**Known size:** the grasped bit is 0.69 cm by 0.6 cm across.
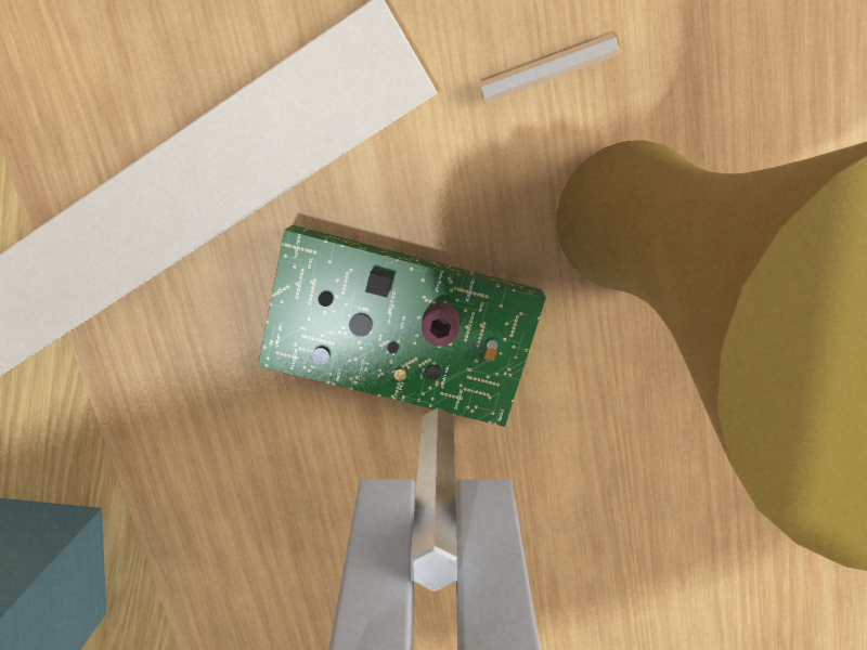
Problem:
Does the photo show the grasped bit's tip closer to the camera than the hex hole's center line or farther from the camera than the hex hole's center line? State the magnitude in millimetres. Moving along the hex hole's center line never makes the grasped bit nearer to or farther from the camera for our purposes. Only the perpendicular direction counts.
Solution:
closer, 7 mm
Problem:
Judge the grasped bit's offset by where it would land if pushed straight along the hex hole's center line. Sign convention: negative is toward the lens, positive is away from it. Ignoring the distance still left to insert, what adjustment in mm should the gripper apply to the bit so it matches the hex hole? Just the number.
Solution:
7
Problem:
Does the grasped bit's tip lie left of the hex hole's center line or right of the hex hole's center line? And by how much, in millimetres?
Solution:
0 mm
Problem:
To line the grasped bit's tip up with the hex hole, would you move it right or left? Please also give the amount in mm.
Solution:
0 mm
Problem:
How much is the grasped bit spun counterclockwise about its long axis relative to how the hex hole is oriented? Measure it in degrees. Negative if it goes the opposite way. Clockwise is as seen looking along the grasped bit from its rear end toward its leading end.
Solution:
15
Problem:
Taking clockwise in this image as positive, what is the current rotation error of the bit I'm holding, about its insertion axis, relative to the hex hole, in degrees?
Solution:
-15°
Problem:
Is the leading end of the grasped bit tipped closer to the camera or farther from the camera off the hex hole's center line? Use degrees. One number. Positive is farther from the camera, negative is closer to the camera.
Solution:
0
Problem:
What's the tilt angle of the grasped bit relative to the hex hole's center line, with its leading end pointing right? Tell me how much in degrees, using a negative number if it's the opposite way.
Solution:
0
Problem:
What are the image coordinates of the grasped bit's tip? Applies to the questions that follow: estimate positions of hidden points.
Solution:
(437, 423)
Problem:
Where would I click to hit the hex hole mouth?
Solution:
(440, 328)
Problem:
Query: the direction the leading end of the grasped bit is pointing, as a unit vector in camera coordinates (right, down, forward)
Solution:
[0.01, -0.28, 0.96]
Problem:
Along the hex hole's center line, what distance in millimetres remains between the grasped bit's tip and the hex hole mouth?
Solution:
87 mm
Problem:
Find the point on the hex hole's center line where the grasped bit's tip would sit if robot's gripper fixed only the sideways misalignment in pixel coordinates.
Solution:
(437, 454)
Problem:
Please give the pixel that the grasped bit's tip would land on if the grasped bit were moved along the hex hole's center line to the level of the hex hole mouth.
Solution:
(440, 308)
